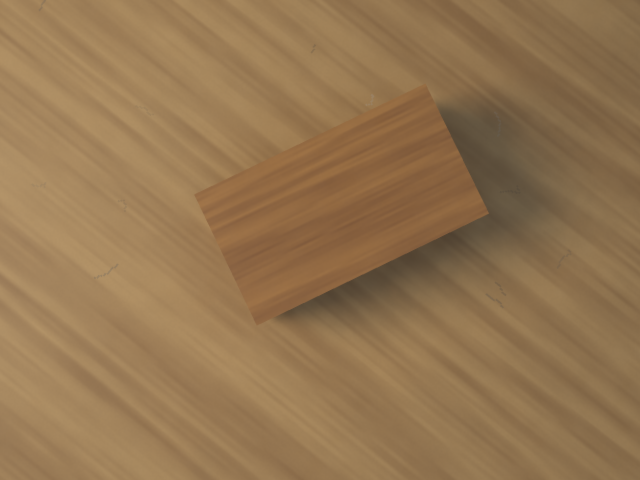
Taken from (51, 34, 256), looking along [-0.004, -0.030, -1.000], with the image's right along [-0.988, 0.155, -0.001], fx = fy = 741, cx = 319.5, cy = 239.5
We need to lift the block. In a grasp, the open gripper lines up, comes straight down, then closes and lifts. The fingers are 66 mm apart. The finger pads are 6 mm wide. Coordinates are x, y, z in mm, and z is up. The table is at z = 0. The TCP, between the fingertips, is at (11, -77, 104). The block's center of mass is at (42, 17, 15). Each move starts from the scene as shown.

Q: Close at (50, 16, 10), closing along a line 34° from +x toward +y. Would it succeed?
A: No

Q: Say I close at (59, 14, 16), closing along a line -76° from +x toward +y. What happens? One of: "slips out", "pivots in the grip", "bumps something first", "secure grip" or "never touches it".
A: secure grip

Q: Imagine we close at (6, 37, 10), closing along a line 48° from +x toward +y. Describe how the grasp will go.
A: A finger catches its edge, and pushes it aside.

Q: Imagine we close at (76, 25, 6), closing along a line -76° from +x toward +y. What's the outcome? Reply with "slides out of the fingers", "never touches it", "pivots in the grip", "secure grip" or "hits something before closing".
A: secure grip

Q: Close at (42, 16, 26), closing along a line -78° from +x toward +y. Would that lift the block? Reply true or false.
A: true

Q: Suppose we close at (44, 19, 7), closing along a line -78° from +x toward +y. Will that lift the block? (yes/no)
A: yes

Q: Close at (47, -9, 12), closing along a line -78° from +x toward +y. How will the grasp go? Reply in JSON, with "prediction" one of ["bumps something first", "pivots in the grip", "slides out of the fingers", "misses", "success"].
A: {"prediction": "bumps something first"}

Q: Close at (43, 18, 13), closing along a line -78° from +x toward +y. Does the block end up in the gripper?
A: Yes.

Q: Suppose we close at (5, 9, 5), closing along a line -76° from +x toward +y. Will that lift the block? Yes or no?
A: Yes
